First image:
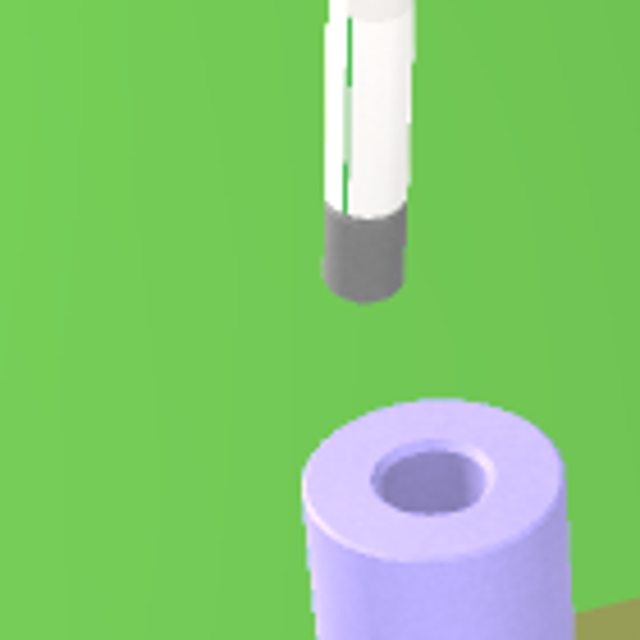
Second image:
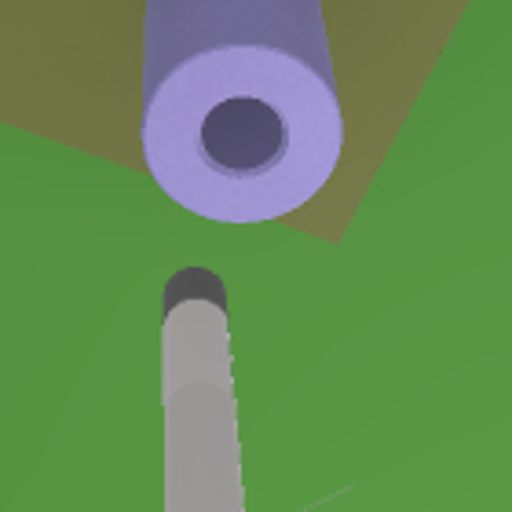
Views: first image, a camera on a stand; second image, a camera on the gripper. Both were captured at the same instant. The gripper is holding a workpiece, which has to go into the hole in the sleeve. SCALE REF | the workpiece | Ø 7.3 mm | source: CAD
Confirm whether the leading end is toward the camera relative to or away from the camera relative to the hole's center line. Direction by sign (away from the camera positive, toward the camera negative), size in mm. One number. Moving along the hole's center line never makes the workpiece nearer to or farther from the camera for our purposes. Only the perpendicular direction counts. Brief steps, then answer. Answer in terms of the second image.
The second image: leading end at (194, 292), hole at (242, 136)
The first image: leading end at (363, 283), hole at (433, 476)
Let g be the gap along the axis, d the offset away from the second image's camera, and s the offset to the right in the second image
s ≈ -6.3 mm
In the second image it looks 17.7 mm out along the axis: 0.44 g + 0.9 d + 0.03 s = 17.7
In the first image it looks 17.7 mm out along the axis: 0.79 g + 0.46 d - 0.4 s = 17.7
Solving: g = 10.7 mm, d = 14.7 mm
Answer: 14.7
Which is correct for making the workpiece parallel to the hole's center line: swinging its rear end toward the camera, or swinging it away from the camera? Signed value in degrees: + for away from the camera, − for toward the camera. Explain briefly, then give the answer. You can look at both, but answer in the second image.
If it were straight, the workpiece would be seen about 31° from end-on
It's seen about 22° from end-on
Its rear end leans 31 - 22 = 9° toward the camera, so its leading end points away from the camera
Answer: 9
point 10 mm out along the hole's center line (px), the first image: (426, 386)
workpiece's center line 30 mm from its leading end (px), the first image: (371, 20)
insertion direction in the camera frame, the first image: [0.00, 0.73, 0.68]
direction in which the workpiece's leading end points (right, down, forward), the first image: [-0.11, 0.65, 0.75]
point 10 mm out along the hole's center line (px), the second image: (244, 174)
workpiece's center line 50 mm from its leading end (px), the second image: (203, 495)
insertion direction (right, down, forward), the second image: [-0.05, -0.63, 0.77]
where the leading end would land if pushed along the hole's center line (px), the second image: (193, 248)
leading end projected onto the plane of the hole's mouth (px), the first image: (371, 377)
